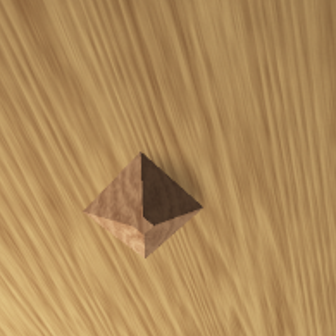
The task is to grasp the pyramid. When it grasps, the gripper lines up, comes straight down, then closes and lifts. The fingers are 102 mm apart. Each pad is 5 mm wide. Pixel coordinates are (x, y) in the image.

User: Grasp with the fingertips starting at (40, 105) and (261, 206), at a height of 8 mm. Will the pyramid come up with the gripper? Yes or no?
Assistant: No
